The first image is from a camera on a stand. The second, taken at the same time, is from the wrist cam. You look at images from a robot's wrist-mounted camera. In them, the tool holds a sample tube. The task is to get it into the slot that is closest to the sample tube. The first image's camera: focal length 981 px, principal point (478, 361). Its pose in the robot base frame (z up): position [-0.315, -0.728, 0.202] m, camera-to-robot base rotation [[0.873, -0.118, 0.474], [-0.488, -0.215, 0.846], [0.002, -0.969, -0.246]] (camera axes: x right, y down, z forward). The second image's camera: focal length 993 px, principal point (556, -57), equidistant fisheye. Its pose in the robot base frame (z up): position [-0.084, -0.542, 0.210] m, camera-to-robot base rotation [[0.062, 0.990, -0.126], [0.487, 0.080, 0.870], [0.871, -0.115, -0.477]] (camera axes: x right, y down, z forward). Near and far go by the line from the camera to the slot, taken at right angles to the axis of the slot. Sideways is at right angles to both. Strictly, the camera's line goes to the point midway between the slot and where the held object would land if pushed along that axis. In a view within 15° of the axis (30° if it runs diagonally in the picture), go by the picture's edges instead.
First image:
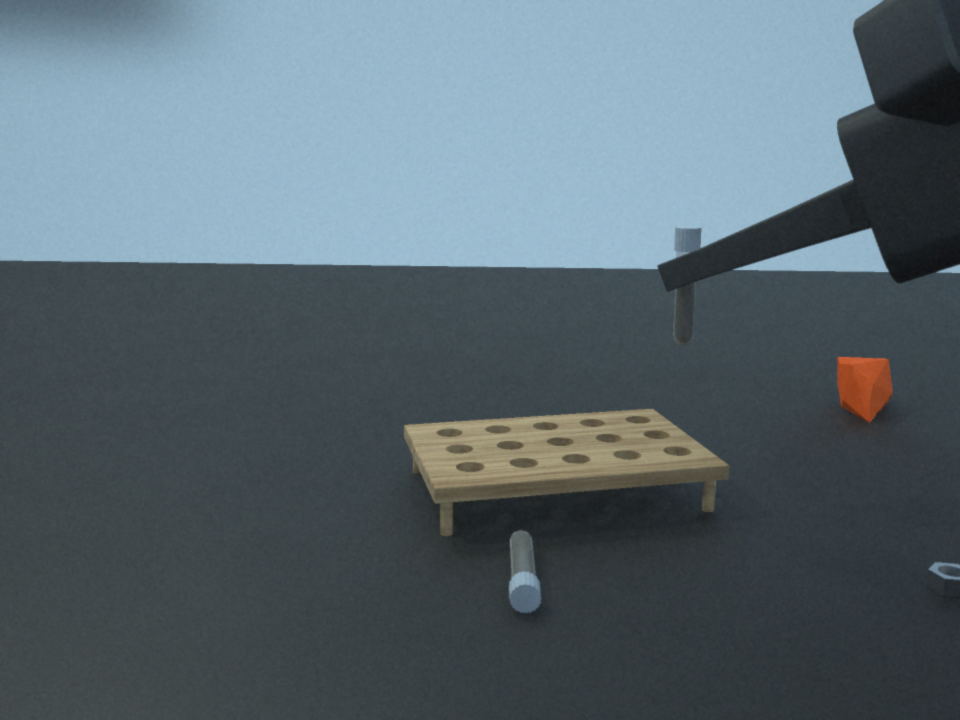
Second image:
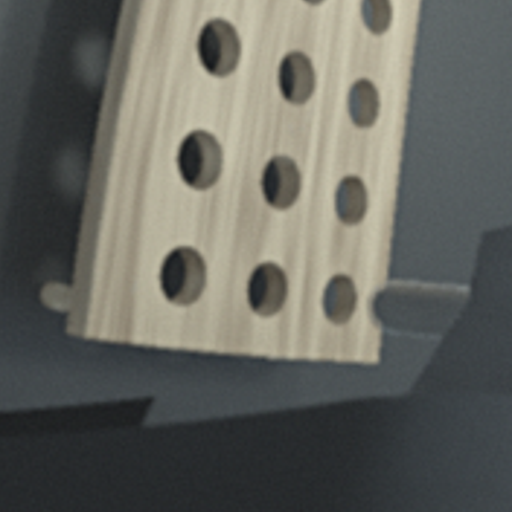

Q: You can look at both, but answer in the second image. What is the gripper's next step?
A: It's lined up and straight, so push it straight in.
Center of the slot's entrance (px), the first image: (677, 451)
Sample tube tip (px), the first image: (683, 344)
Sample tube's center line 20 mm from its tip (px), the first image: (685, 297)
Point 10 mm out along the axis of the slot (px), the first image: (678, 428)
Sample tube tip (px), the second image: (372, 304)
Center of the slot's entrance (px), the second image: (183, 276)
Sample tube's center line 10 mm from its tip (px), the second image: (423, 310)
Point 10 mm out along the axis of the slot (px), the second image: (218, 282)
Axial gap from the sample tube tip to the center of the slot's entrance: 46.4 mm
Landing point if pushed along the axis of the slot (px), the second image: (183, 276)
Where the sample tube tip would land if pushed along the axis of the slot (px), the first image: (677, 451)
